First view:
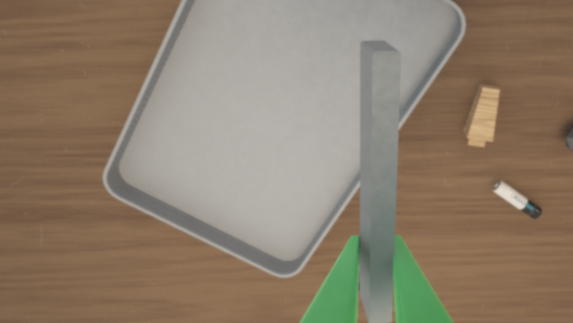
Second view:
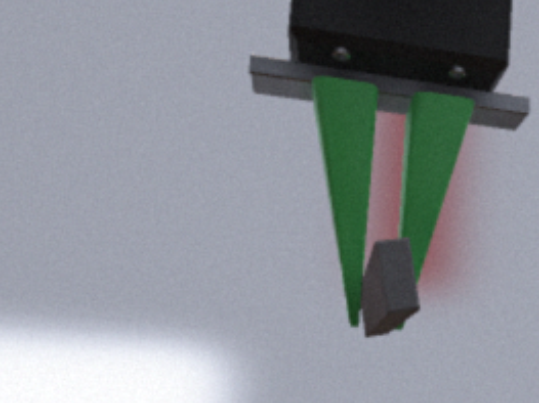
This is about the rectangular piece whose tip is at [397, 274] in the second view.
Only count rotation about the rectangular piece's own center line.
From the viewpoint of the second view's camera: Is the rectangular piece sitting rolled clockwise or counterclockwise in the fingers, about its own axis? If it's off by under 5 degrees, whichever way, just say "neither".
Counterclockwise
